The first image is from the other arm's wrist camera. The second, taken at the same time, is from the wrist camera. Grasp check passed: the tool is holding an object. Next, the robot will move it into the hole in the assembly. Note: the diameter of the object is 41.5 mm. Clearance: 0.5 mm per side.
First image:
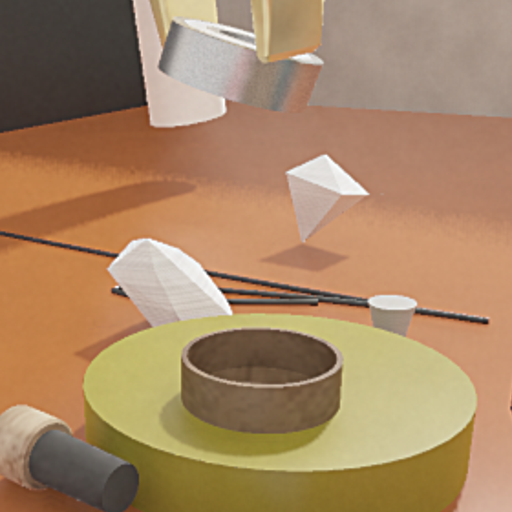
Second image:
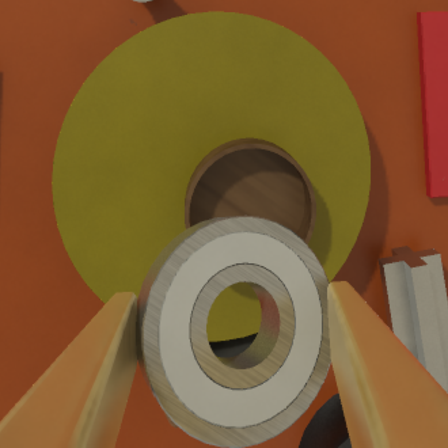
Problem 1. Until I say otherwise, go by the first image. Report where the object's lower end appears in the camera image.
(231, 87)
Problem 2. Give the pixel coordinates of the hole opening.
(260, 354)
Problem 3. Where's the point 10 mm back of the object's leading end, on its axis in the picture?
(243, 50)
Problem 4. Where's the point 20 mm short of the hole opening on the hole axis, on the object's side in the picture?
(262, 289)
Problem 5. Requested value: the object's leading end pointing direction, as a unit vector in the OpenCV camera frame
[-0.25, 0.86, 0.44]
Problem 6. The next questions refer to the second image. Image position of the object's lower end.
(227, 316)
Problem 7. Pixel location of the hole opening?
(251, 211)
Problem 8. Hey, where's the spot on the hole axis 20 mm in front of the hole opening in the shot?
(257, 228)
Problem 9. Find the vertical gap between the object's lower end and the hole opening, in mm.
74.7 mm
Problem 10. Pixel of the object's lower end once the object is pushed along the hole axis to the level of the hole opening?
(214, 224)
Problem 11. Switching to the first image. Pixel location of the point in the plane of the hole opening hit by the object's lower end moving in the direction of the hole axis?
(226, 343)
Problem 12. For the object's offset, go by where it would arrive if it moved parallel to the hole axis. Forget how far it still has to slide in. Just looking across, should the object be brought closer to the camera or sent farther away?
closer
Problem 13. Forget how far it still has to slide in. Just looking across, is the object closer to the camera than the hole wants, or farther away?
farther away
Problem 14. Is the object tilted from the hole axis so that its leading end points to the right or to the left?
Left
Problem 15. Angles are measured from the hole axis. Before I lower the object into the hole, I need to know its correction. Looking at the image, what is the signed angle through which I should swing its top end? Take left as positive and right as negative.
18°
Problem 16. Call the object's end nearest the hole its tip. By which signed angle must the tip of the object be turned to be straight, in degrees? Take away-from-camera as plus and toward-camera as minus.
-2°
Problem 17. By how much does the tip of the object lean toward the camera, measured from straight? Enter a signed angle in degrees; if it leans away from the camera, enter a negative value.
-2°
